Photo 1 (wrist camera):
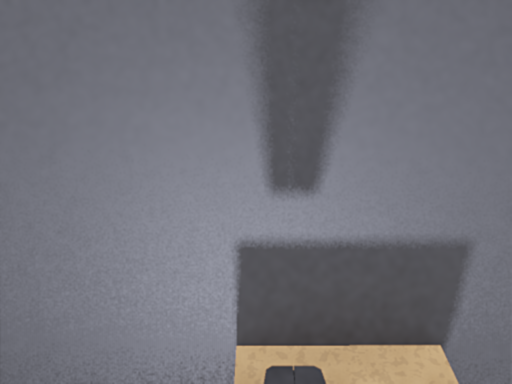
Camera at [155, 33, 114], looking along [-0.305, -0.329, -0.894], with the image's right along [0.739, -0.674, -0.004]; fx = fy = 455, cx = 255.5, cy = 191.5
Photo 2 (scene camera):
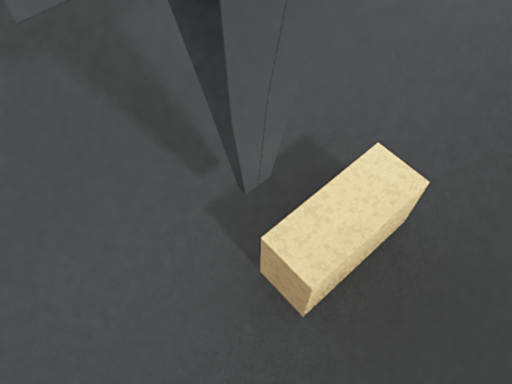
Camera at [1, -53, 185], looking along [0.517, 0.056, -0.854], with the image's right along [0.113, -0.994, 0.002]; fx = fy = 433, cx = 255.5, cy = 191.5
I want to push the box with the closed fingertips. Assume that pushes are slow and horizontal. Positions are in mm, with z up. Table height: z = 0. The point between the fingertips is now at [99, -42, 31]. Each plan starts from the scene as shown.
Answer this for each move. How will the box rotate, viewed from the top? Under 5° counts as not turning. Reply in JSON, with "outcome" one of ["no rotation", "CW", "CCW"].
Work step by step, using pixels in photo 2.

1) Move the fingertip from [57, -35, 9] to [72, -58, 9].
Center of mass: [341, 228]
Path: [226, 293] to [283, 264]
The line of the push goes through the center of mass.
That leaves almost no lever to turn it.
Answer: {"outcome": "no rotation"}

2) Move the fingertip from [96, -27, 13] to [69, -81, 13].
Center of mass: [341, 228]
Path: [221, 206] to [339, 275]
Looking along the push, its line passes 17 mm right of the center of mass.
Pushing on the right turns it counterclockwise.
Answer: {"outcome": "CCW"}

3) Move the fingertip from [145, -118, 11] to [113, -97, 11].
Center of mass: [341, 228]
Path: [412, 142] to [373, 191]
The line of the push goes through the center of mass.
That leaves almost no lever to turn it.
Answer: {"outcome": "no rotation"}
